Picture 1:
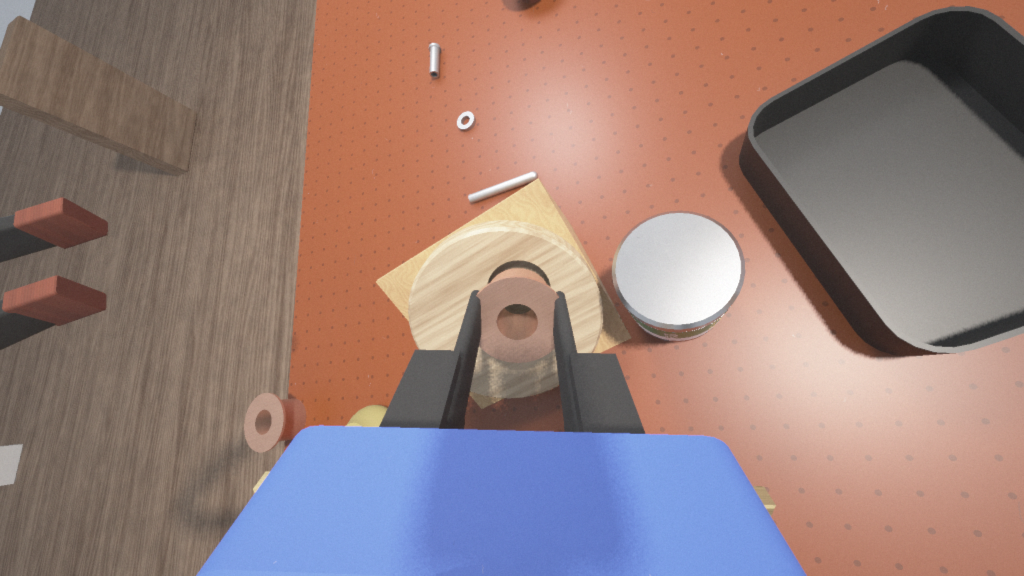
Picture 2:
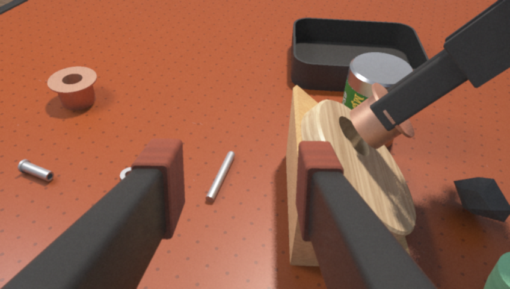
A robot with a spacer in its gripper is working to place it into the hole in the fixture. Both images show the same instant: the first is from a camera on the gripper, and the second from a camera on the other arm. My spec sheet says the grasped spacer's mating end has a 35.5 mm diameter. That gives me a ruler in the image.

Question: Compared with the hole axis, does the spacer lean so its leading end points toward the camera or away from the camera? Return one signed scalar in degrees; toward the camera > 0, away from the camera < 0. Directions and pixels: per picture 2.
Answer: 0

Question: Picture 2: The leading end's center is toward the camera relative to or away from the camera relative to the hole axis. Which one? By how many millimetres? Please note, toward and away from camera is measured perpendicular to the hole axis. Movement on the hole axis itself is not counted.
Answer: 0.0 mm
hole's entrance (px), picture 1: (518, 290)
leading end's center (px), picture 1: (518, 298)
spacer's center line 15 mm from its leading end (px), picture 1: (517, 310)
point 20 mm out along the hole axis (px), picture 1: (517, 306)
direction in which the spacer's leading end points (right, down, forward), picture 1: [0.03, -0.42, 0.91]
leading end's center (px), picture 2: (364, 129)
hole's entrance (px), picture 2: (354, 135)
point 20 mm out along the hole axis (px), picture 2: (375, 121)
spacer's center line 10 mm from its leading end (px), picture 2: (375, 122)
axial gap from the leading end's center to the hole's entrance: 9.5 mm
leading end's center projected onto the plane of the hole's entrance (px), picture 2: (354, 136)
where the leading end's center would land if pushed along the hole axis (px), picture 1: (518, 290)
